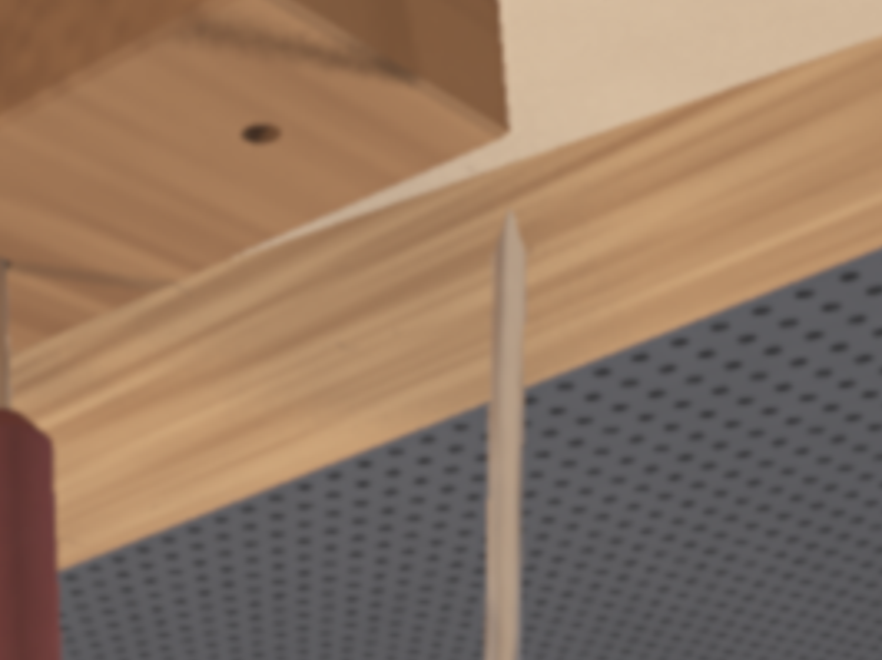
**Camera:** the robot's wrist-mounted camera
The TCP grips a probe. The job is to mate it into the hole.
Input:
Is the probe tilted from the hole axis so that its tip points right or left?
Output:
Right

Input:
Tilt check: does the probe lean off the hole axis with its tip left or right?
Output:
Right

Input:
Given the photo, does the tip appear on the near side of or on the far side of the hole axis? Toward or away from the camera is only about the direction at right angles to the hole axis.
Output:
Near side
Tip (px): (509, 211)
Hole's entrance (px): (261, 133)
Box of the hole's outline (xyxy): [240, 123, 281, 144]
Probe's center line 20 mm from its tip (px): (504, 554)
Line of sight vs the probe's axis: 61°
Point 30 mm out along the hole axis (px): (290, 643)
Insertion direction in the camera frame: [-0.06, -0.98, 0.19]
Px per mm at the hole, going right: 17.5
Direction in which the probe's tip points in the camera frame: [0.03, -0.97, 0.22]
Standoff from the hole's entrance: 6.9 mm
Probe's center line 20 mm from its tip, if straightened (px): (537, 558)
